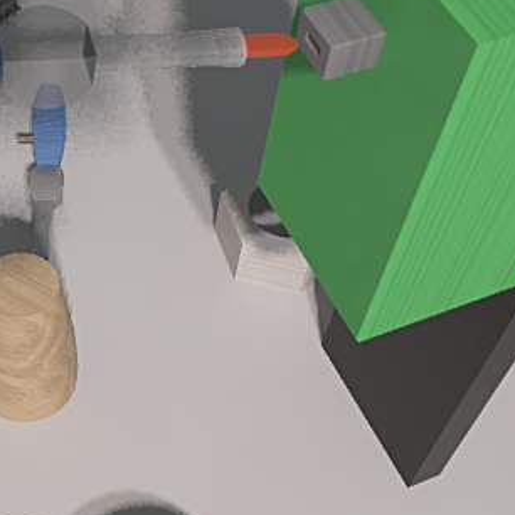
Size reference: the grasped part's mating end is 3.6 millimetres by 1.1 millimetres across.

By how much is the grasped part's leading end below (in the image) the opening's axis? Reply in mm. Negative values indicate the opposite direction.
-0.7

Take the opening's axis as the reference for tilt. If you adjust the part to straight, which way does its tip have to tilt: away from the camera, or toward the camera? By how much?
Away from the camera, 2 degrees

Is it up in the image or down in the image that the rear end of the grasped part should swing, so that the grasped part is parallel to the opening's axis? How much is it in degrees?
Down, 11 deg

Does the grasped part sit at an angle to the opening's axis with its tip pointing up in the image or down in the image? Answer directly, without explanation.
Down

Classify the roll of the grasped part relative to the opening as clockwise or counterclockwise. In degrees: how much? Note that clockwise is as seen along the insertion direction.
Hard to tell from this view: probably between 5 deg clockwise and 27 deg counterclockwise. A closer look or another angle would help.
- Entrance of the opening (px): (312, 44)
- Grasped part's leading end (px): (295, 43)
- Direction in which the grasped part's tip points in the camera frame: [0.96, -0.10, 0.26]
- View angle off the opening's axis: 62 deg
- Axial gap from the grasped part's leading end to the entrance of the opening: 2.2 mm
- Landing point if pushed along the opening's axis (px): (308, 40)
